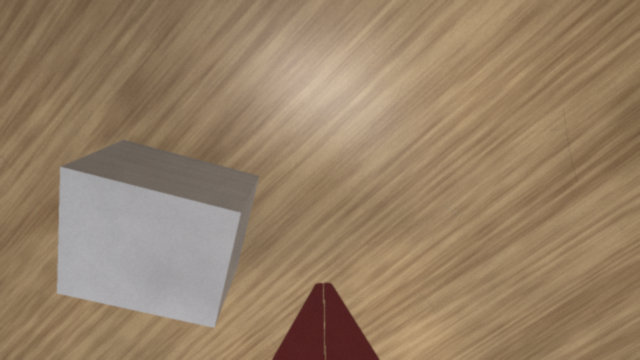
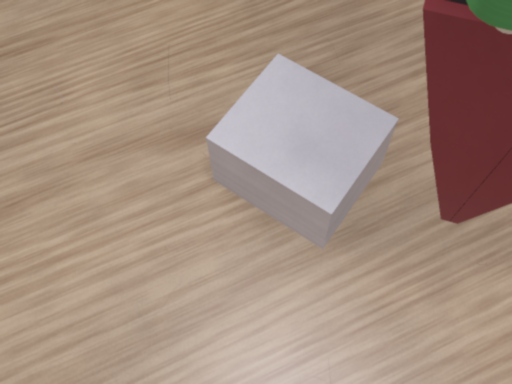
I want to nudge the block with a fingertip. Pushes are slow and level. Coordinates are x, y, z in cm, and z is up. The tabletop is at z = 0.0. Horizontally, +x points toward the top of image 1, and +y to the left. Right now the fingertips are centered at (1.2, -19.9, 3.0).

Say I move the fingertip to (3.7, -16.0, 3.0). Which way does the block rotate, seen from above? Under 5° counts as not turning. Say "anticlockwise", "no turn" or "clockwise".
anticlockwise

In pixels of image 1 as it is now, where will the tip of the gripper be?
(204, 222)

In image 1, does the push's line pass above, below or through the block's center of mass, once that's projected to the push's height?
Above it

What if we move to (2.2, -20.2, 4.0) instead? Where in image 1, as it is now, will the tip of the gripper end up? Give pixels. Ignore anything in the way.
(336, 282)
